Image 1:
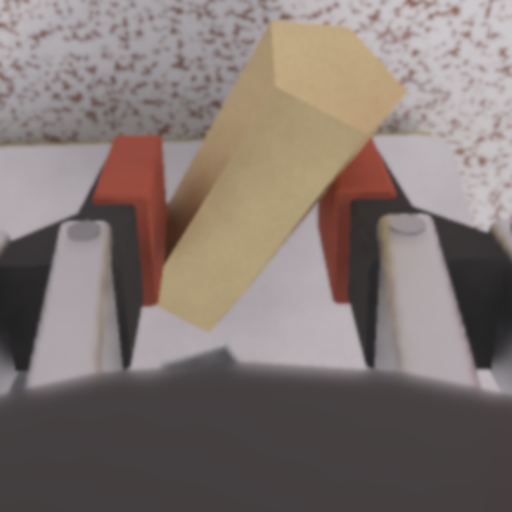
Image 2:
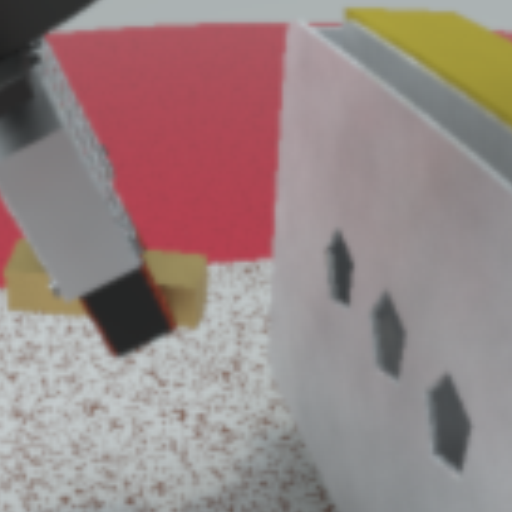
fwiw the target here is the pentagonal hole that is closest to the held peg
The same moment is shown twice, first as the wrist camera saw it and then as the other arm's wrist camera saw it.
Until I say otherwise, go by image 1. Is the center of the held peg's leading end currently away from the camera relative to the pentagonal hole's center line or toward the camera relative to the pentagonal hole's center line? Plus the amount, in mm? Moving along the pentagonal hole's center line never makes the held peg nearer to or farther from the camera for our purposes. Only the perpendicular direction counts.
away, 3.1 mm
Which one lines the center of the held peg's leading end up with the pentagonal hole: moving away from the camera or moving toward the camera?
toward
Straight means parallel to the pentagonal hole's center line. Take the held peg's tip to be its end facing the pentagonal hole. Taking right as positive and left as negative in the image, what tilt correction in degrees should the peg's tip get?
23.3°
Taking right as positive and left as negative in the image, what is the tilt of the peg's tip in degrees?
-23.3°
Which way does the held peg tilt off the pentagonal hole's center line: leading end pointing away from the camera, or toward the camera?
away
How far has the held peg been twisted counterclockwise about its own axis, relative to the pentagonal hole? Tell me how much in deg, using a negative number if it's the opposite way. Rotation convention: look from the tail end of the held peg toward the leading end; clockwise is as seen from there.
0.0
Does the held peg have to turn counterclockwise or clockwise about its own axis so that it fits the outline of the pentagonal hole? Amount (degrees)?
0.0 degrees
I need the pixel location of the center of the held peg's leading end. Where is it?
(191, 278)
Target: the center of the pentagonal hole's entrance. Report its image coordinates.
(207, 394)
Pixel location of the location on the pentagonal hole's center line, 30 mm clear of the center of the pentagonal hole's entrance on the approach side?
(199, 324)
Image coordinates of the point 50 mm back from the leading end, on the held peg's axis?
(311, 103)
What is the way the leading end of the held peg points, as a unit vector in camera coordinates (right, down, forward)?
[-0.32, 0.63, 0.71]
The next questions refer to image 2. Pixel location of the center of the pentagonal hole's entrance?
(338, 270)
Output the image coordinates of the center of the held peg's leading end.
(202, 294)
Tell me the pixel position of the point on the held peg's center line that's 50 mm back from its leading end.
(38, 278)
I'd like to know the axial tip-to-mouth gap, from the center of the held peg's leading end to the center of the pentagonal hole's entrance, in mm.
41.6 mm
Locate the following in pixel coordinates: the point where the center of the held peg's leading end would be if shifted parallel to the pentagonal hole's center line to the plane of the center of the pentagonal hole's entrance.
(338, 280)
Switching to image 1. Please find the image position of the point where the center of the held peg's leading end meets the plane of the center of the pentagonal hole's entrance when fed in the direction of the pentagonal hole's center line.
(203, 381)
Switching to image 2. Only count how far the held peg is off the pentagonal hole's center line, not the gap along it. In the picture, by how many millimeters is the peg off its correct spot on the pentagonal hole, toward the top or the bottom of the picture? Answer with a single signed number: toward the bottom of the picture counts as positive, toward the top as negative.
+3.0 mm
